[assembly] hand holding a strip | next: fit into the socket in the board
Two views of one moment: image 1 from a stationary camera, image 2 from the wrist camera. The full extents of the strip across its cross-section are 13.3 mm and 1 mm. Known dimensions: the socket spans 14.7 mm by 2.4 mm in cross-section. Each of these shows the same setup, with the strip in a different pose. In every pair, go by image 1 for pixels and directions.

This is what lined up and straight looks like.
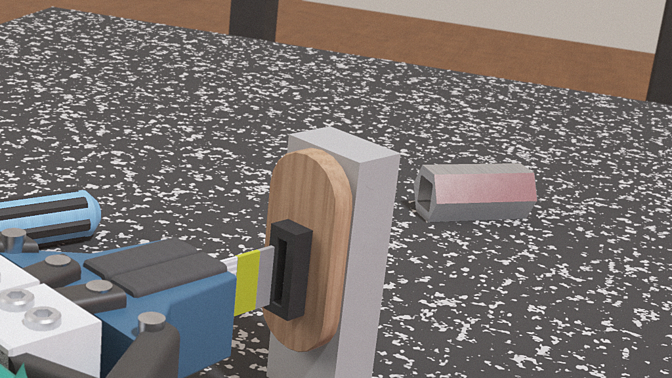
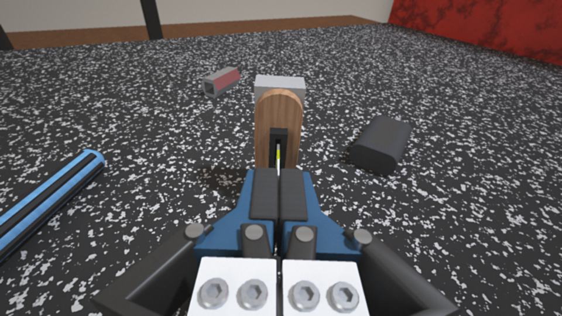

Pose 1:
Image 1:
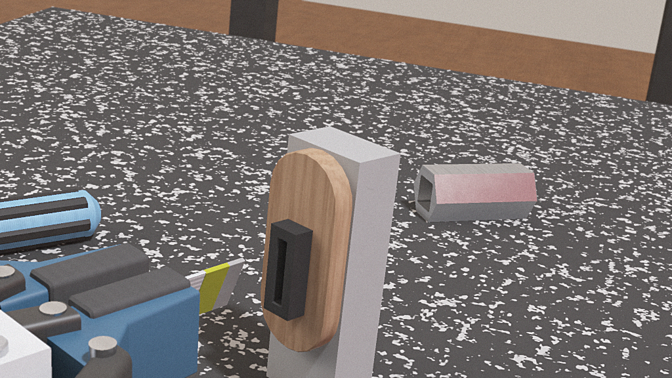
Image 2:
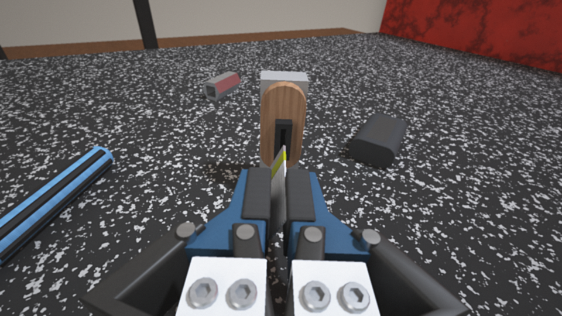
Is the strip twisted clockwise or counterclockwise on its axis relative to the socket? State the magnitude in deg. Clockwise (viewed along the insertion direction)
22.9° clockwise
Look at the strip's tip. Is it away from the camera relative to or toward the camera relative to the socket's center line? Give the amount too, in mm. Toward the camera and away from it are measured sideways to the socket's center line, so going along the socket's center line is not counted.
2.5 mm away

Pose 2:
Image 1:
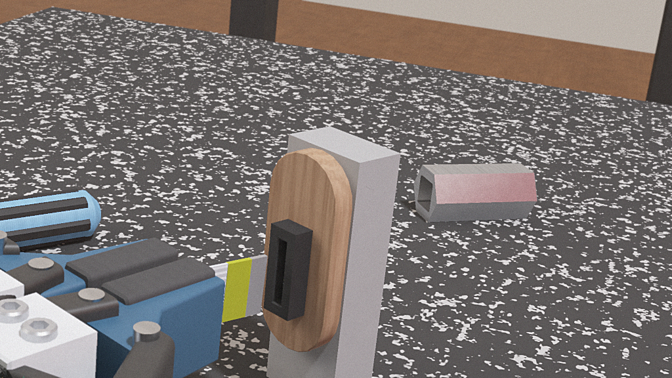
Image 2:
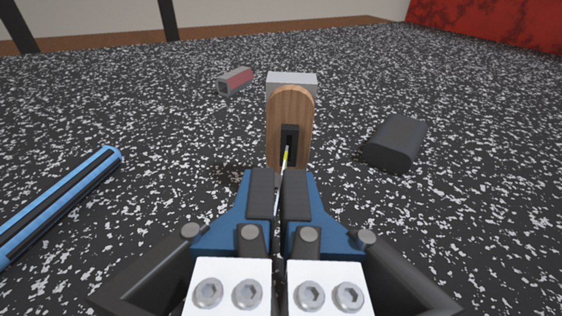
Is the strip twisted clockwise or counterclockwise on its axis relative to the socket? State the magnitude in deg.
1.4° clockwise
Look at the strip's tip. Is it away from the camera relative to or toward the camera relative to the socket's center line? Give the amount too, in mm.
1.9 mm away

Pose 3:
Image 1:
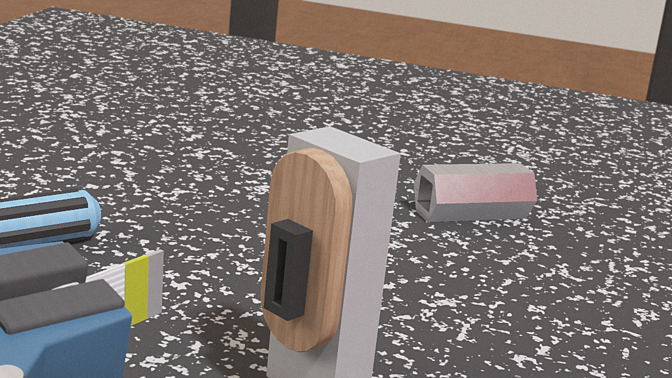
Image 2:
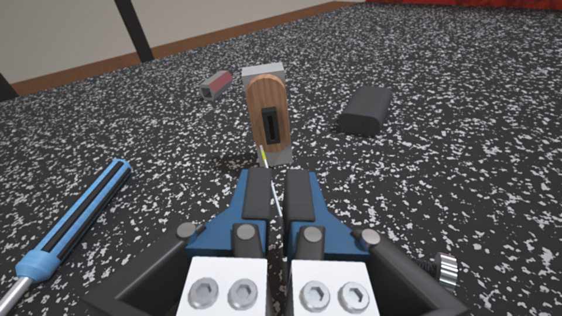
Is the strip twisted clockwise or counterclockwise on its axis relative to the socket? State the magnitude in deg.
1.3° counterclockwise
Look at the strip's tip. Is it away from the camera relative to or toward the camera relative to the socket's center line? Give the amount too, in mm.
2.5 mm away

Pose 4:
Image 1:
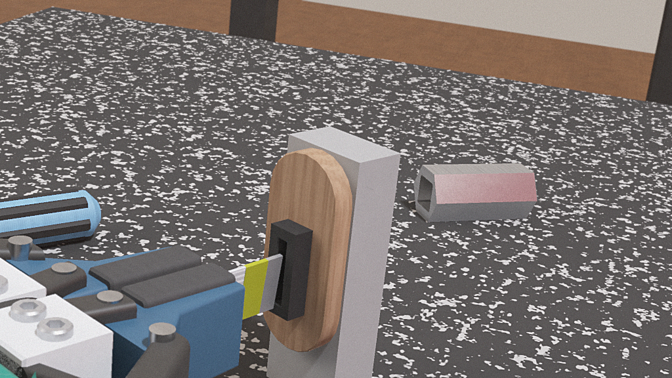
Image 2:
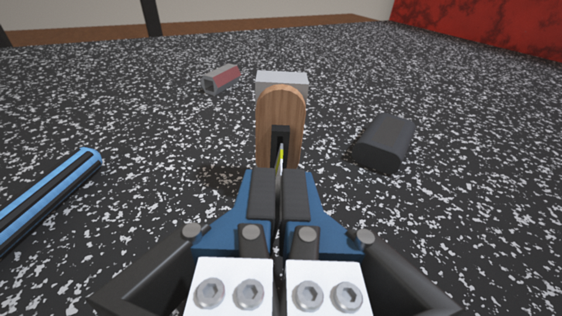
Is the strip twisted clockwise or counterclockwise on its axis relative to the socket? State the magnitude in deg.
8.1° clockwise
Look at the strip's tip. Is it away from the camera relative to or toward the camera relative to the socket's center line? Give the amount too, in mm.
1.3 mm away
